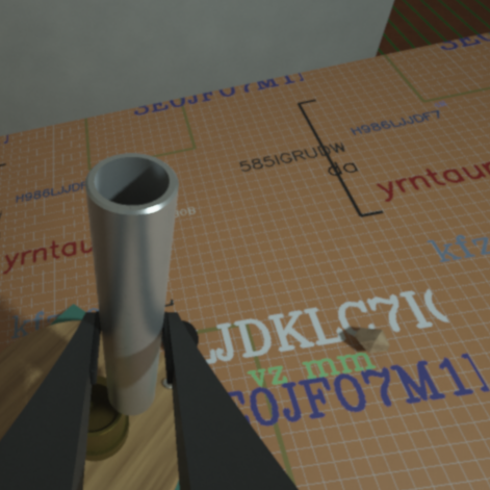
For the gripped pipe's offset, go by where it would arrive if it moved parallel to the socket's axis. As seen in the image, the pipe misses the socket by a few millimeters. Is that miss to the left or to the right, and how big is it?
To the right, 20.2 mm
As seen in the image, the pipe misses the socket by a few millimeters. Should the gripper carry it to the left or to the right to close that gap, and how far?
To the left, 20.2 mm
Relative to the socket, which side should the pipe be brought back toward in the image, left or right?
Left
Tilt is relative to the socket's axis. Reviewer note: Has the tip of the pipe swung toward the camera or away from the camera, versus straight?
The tip has swung 5° away from the camera.
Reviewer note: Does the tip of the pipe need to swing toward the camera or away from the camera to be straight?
The tip needs to swing 5° toward the camera.
